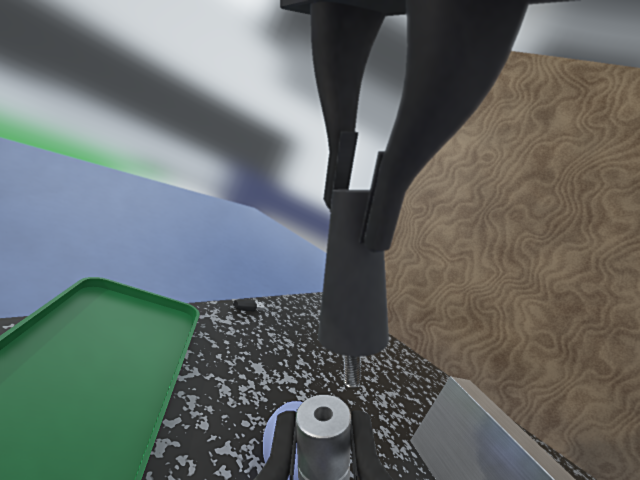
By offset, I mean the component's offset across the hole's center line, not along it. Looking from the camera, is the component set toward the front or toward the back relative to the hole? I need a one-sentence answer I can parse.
It is set toward the back.

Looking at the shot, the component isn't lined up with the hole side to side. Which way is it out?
Right
